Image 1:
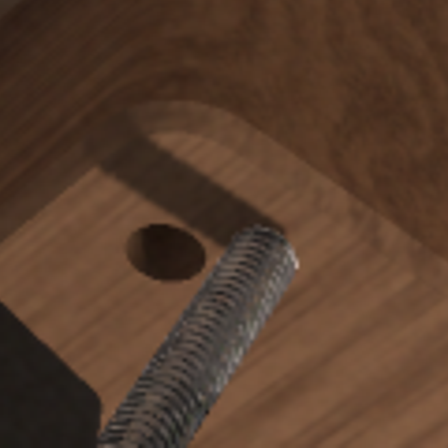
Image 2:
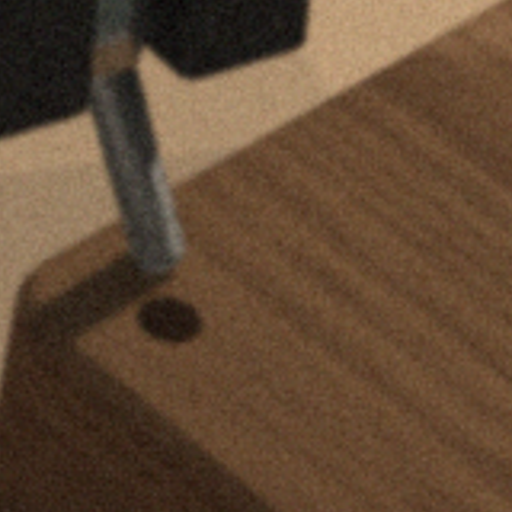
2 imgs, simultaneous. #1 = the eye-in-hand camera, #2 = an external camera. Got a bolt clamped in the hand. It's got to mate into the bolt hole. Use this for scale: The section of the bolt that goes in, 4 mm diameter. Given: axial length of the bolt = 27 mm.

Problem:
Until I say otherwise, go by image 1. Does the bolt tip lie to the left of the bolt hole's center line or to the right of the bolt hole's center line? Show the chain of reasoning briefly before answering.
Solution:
Leading end at (265, 255), bolt hole at (165, 253)
Gap along the axis ≈ 0.8 mm
Pushed straight in, it lands at (266, 245)
Its miss has a component of 97.6 px to the right
Scale that way ≈ 17.83 px/mm
Offset = 97.6 / 17.83 = 5.5 mm
Answer: right

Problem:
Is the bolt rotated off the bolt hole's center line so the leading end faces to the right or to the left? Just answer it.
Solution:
right

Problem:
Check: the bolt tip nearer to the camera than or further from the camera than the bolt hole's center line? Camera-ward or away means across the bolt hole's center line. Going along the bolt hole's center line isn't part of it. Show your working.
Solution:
Image 1: leading end at (265, 255), bolt hole at (165, 253)
Image 2: leading end at (157, 252), bolt hole at (169, 319)
Let g be the gap along the axis, d the offset away from image 1's camera, and s the offset to the right in image 1
s ≈ 5.5 mm
In image 1 it looks -1.0 mm out along the axis: 0.75 g + 0.66 d - 0.02 s = -1.0
In image 2 it looks -1.8 mm across the axis (right is positive): 1.0 d + 0.09 s = -1.8
Solving: g = 0.8 mm, d = -2.3 mm
Answer: nearer

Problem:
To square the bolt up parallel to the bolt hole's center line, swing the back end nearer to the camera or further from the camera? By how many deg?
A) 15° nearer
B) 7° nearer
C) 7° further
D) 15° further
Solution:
D
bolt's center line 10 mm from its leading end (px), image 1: (201, 352)
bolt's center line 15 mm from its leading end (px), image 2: (122, 121)
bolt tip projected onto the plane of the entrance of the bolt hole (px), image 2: (156, 260)
